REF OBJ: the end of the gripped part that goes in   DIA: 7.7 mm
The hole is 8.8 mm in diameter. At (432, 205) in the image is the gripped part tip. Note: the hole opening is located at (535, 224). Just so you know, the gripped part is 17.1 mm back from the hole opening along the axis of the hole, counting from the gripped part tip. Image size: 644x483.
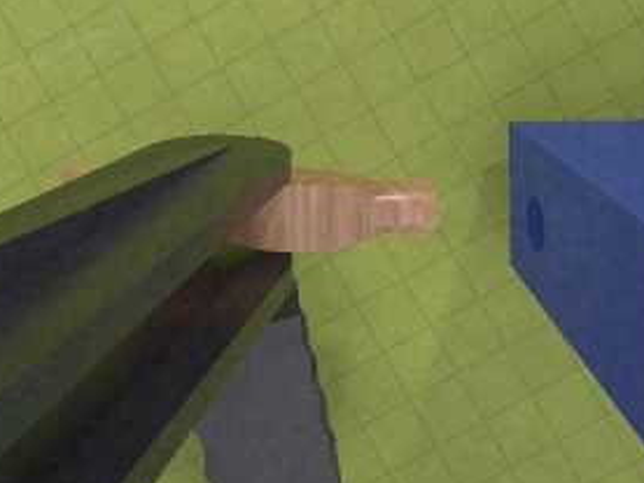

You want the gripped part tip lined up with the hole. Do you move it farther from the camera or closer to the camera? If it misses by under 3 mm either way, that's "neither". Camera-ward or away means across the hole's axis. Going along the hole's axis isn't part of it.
Farther

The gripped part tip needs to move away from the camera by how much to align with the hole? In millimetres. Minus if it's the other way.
6.8
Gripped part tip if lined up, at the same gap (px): (426, 225)
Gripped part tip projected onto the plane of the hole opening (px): (546, 204)
